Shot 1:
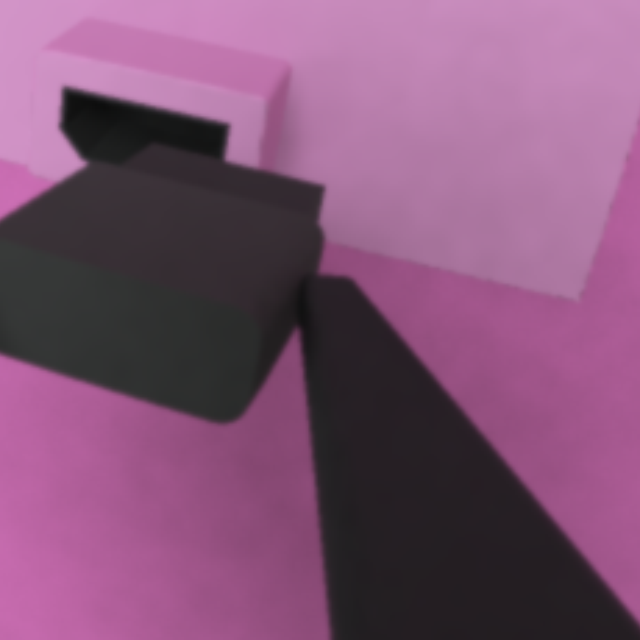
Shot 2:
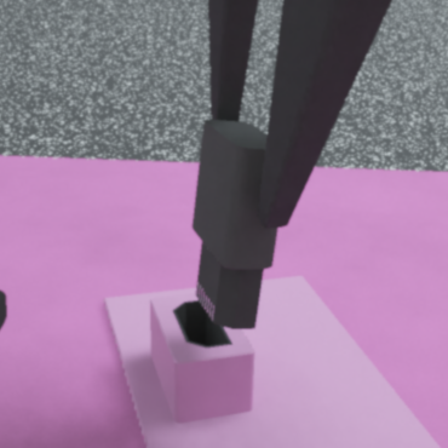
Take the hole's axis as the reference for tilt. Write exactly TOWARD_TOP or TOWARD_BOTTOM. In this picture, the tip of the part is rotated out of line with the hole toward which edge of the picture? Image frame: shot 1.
TOWARD_BOTTOM
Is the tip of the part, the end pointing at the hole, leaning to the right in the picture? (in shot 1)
Yes
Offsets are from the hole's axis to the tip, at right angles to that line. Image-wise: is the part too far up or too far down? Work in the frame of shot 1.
Too far down
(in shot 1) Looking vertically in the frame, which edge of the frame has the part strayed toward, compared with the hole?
The bottom edge
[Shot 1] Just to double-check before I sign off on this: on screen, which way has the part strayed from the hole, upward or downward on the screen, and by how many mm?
Downward, 0.9 mm
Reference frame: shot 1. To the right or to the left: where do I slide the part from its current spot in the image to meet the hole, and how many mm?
To the left, 16.3 mm
